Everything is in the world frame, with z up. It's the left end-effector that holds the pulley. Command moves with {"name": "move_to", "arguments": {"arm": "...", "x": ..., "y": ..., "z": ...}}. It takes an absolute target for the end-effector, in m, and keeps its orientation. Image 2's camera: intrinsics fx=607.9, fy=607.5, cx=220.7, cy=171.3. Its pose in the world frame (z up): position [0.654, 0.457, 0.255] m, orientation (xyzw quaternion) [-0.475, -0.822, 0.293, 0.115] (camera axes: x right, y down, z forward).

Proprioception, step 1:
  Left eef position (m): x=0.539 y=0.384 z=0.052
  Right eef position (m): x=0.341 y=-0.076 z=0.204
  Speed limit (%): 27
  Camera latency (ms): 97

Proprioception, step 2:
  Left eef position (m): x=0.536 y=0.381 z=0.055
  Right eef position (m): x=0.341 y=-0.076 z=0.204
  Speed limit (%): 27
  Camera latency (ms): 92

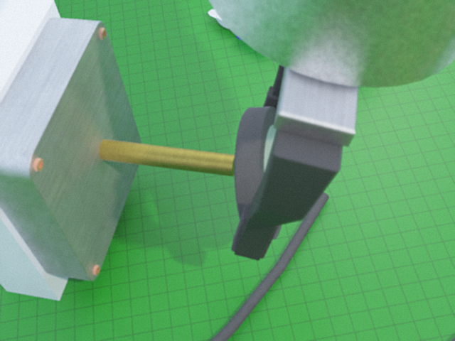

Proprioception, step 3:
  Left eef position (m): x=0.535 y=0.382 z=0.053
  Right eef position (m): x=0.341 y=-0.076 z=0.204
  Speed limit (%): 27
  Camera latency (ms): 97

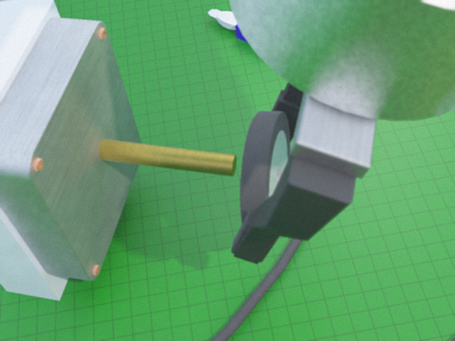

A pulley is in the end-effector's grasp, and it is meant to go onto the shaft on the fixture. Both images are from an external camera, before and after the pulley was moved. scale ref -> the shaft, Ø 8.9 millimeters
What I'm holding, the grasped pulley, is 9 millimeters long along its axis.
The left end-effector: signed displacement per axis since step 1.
x=-0.004 y=-0.002 z=0.001
